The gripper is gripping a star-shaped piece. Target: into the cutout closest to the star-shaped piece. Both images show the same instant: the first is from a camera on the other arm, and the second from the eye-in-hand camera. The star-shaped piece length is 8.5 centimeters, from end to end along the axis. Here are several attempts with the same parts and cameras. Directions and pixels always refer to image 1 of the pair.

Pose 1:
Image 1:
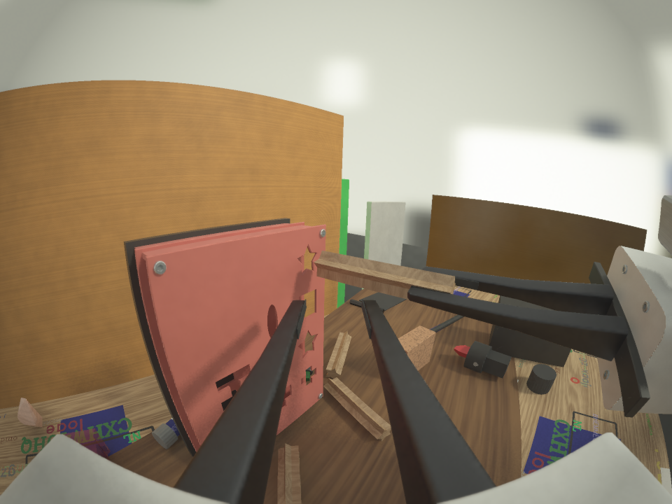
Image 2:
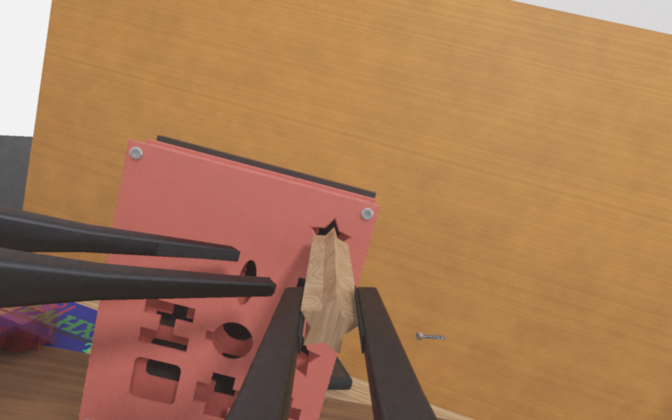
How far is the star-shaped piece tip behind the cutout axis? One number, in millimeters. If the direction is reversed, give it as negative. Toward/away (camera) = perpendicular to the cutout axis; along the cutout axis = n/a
0

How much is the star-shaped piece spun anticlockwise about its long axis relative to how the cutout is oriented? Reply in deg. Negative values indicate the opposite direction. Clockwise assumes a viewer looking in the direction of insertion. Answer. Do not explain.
0.0

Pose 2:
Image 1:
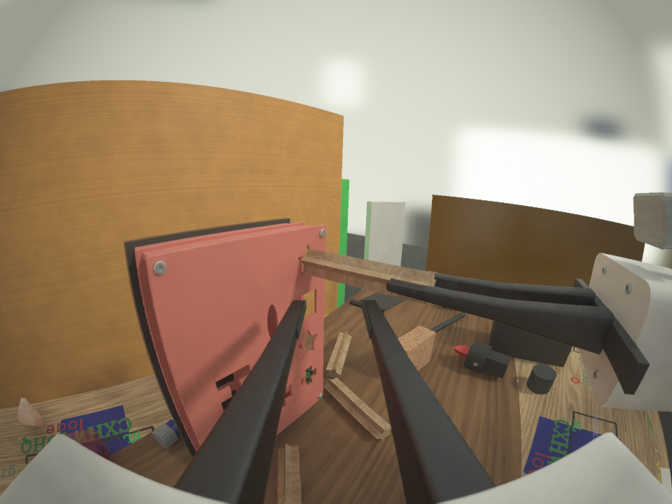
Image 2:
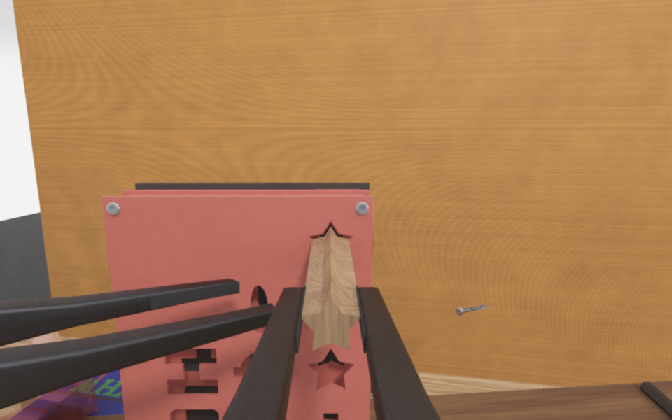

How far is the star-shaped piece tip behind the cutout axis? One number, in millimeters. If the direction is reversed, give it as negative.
0

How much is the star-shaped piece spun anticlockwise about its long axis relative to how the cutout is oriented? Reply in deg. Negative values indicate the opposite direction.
0.0
